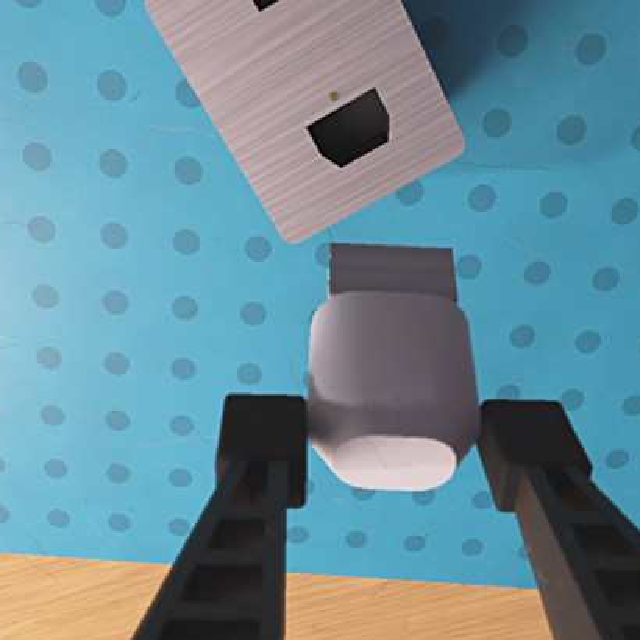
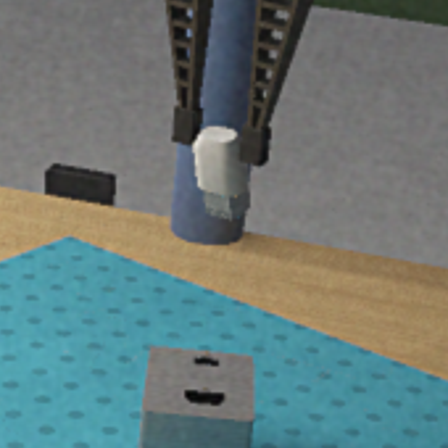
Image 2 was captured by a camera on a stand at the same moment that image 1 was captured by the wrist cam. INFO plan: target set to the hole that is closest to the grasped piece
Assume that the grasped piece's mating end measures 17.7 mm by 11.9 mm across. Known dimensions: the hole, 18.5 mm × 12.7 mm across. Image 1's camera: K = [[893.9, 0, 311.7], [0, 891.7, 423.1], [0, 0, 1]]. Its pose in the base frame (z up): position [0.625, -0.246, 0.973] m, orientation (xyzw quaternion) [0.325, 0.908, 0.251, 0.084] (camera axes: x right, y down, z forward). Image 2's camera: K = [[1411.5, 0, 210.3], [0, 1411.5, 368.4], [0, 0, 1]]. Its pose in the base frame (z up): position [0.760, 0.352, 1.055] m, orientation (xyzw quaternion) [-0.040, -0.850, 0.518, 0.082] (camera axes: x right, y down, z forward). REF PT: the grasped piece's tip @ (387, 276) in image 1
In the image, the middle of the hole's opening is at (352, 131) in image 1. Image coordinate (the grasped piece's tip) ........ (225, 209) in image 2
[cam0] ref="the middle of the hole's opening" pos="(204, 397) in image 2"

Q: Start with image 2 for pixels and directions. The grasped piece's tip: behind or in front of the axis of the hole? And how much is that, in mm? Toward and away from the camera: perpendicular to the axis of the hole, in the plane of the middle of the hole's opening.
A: 1.2 mm in front
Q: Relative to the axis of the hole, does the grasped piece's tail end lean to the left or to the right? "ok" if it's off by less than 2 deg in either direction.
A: left
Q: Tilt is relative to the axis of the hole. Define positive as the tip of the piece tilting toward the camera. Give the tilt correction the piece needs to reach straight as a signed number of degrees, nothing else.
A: 14
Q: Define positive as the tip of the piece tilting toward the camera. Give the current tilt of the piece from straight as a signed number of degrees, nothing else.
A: -14
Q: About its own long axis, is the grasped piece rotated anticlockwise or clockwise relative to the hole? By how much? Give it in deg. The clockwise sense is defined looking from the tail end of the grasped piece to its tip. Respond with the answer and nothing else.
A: 31 deg clockwise
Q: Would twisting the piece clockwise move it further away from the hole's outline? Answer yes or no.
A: Yes
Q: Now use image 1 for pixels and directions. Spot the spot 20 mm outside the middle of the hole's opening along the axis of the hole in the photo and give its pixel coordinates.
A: (356, 152)
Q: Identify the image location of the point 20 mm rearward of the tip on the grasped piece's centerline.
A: (390, 369)
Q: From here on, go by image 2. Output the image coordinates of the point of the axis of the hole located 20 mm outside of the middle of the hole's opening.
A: (209, 358)
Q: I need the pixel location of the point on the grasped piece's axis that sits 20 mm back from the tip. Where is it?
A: (221, 169)
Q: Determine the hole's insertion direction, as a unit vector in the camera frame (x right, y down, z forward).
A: [-0.10, 0.89, 0.45]
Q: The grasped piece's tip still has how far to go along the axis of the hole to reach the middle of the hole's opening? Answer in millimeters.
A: 91.3 mm
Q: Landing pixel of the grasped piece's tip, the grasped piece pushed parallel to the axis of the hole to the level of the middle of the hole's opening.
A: (205, 399)
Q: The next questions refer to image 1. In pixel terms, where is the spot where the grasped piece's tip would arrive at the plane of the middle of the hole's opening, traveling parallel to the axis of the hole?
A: (355, 135)
